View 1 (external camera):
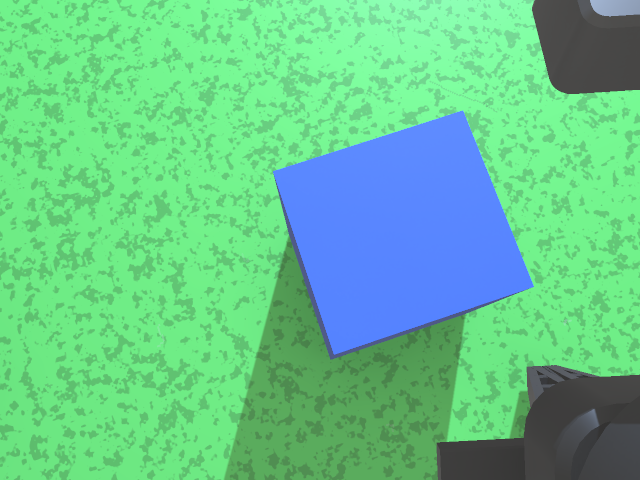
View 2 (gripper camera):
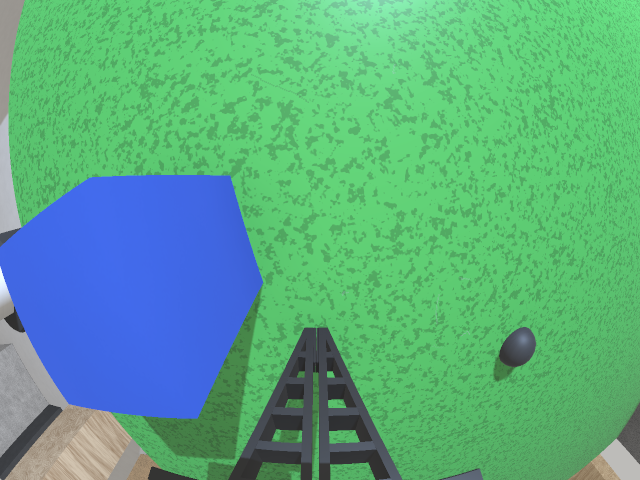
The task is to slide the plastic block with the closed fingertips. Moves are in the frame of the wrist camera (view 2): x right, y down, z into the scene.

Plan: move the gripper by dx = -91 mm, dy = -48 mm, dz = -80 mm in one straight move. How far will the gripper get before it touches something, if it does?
About 42 mm

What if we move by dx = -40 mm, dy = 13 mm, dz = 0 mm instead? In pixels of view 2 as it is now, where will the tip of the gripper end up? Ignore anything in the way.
(241, 352)

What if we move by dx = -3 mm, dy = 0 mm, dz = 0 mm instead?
(309, 333)
